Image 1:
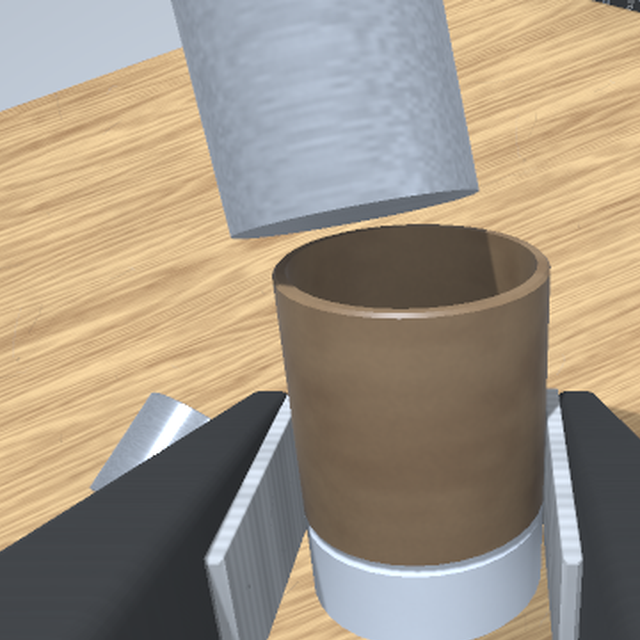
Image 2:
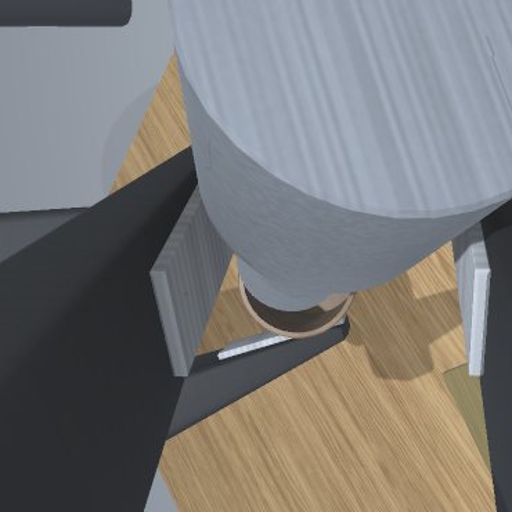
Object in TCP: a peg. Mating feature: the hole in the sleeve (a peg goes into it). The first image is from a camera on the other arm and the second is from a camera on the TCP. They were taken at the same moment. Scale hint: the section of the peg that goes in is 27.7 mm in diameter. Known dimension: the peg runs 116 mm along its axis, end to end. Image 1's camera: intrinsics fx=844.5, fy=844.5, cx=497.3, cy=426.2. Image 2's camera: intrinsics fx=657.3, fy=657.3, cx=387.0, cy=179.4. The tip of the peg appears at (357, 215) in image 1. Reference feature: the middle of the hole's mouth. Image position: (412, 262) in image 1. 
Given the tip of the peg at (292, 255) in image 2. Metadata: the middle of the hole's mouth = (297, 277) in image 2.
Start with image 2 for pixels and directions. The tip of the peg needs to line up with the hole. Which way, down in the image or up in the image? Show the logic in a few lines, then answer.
Tip at (292, 255), hole at (297, 277)
Gap along the axis ≈ 5.0 mm
Pushed straight in, it lands at (295, 253)
Its miss has a component of 24.0 px up in the image
Scale that way ≈ 3.88 px/mm
Offset = 24.0 / 3.88 = 6.2 mm
Answer: down
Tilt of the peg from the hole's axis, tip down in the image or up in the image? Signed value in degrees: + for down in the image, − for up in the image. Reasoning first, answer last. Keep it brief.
Tip at (292, 255)
50 mm back along its center line: (315, 202)
If it were straight, that would be at (246, 278)
The difference has a component of 74.7 px up in the image
At about 5.64 px/mm, that's 74.7 / 5.64 = 13.2 mm
Its tail end leans asin(13.2 / 50) = 15° that way, so its tip points down in the image
Answer: 15
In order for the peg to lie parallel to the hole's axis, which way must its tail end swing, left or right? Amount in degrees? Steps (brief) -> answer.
Tip at (292, 255)
50 mm back along its center line: (315, 202)
If it were straight, that would be at (246, 278)
The difference has a component of 65.3 px right
At about 5.61 px/mm, that's 65.3 / 5.61 = 11.6 mm
Its tail end leans asin(11.6 / 50) = 13° that way, so its tip points left
Answer: left, 13 degrees
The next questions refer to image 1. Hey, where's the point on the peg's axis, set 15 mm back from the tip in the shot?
(326, 73)
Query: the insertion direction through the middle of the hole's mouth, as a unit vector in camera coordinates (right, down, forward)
[0.00, 0.87, 0.49]
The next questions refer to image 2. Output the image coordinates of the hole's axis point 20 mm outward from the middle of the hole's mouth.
(283, 287)
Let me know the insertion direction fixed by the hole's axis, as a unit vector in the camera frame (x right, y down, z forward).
[0.02, 0.03, 1.00]
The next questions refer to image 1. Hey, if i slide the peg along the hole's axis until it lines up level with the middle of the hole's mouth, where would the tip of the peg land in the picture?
(360, 258)
